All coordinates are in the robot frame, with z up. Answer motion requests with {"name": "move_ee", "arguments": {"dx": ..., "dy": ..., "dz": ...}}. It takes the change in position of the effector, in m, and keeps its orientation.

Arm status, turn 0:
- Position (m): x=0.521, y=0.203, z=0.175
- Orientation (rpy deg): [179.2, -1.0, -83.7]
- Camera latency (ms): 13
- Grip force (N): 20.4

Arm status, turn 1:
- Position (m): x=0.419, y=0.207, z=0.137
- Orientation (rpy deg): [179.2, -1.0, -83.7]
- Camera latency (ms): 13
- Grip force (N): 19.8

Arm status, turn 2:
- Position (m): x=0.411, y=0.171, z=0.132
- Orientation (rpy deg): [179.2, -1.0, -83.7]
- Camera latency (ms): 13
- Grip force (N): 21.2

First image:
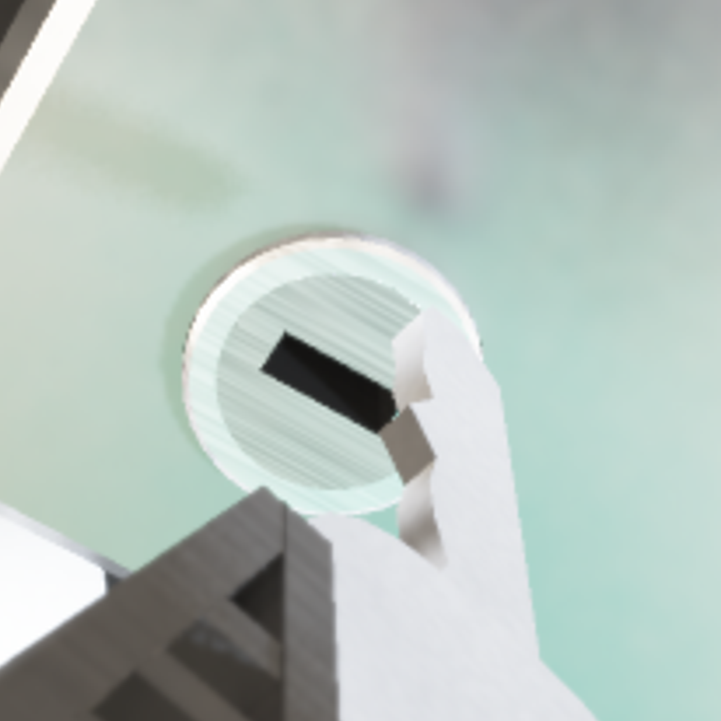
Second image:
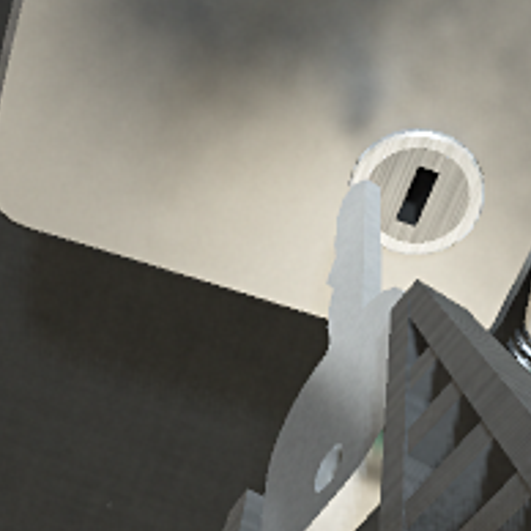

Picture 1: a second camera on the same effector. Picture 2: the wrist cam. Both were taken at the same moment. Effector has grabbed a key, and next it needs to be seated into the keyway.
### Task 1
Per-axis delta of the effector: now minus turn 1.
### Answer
x=-0.008, y=-0.036, z=-0.005

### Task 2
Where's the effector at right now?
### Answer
x=0.411, y=0.171, z=0.132

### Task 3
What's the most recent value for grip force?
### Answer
21.2 N
